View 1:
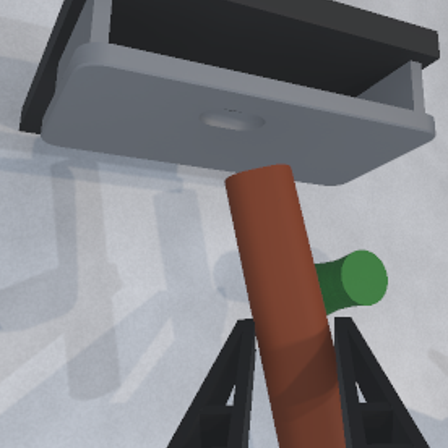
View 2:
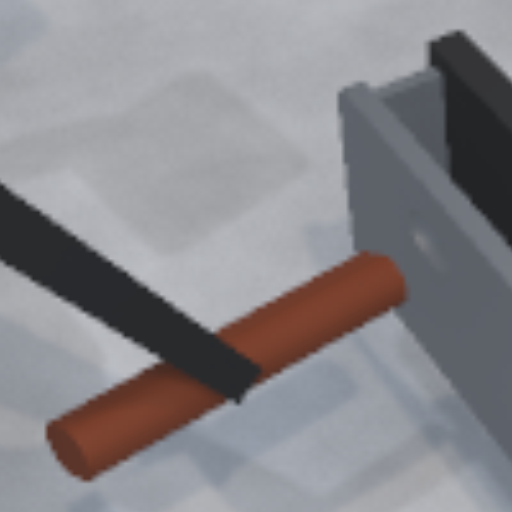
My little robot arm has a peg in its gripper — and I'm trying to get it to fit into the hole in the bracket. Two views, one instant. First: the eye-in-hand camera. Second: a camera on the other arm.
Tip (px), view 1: (257, 175)
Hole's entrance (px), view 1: (232, 120)
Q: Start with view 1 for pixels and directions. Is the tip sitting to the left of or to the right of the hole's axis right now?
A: Right
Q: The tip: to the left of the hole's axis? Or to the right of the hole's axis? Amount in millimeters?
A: 5.1 mm right
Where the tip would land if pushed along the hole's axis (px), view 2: (443, 251)
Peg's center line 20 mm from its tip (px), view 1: (280, 276)
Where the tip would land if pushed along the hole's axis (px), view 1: (258, 121)
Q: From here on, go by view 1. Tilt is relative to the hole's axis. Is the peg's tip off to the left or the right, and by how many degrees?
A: The left, 12°
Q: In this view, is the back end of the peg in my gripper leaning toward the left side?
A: No
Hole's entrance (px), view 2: (429, 242)
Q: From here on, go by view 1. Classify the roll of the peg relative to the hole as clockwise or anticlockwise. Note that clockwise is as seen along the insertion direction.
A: Anticlockwise
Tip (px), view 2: (381, 277)
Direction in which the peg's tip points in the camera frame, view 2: [0.75, -0.46, 0.48]
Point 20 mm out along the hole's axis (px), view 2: (320, 288)
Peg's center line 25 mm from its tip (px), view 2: (255, 347)
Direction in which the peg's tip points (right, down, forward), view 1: [-0.23, -0.92, 0.31]
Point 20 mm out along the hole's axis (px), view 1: (230, 218)
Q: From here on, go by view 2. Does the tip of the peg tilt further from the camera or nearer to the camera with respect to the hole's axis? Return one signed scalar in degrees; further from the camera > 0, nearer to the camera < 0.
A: 11
